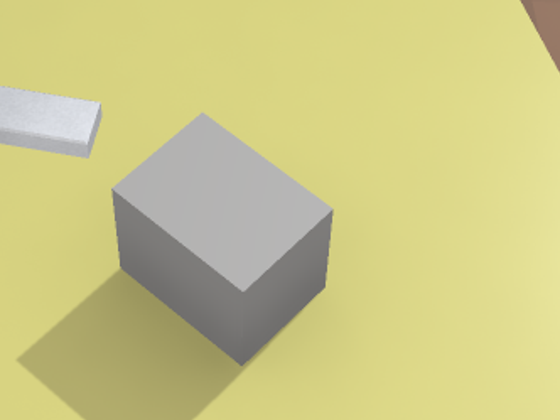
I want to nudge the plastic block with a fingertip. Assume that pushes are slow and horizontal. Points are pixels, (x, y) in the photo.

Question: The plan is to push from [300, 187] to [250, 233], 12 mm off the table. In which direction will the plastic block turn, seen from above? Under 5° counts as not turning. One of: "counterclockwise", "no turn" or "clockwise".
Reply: no turn
